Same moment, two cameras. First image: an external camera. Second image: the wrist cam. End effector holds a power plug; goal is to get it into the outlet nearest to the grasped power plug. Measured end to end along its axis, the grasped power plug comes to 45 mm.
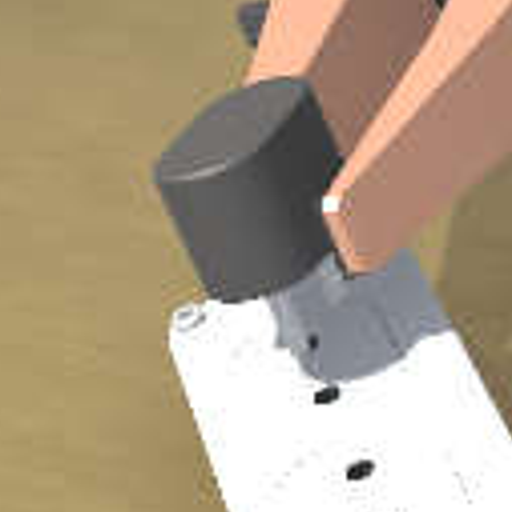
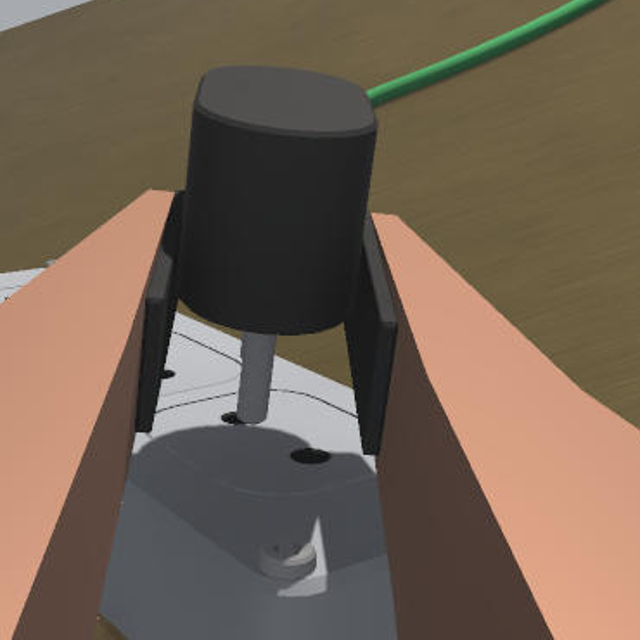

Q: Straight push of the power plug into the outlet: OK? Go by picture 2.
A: Not yet. Swing the power plug's back end 6° to the left and 8° further from the camera, pivoting on its tip. Roll it 34° anticlockwise, as seen from its back end. Move the power plug 3.2 mm to the right and 2.9 mm further from the camera. Then guide it straight in.

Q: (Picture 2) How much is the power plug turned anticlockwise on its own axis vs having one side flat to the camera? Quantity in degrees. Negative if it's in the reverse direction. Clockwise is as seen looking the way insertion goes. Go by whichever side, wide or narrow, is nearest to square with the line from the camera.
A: 2

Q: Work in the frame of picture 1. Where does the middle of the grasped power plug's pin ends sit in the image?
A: x=320, y=325

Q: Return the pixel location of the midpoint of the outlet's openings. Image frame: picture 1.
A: x=315, y=370

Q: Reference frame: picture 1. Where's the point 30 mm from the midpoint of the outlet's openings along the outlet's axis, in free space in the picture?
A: x=262, y=250

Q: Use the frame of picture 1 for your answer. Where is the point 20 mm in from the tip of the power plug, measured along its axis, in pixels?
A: x=281, y=238

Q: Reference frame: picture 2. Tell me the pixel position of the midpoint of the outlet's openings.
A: x=273, y=436

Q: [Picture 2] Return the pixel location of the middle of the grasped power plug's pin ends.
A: x=252, y=387

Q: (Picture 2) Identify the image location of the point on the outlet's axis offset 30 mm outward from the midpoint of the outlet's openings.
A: x=274, y=242

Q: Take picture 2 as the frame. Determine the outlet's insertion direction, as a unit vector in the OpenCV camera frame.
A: [0.00, 0.99, 0.12]

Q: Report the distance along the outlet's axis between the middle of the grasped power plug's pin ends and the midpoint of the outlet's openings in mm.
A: 8.6 mm

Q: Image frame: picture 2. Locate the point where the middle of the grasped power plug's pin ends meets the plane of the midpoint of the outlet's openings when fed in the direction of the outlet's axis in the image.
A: x=252, y=443

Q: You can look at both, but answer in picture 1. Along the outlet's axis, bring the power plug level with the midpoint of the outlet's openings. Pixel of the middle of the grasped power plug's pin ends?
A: x=335, y=359
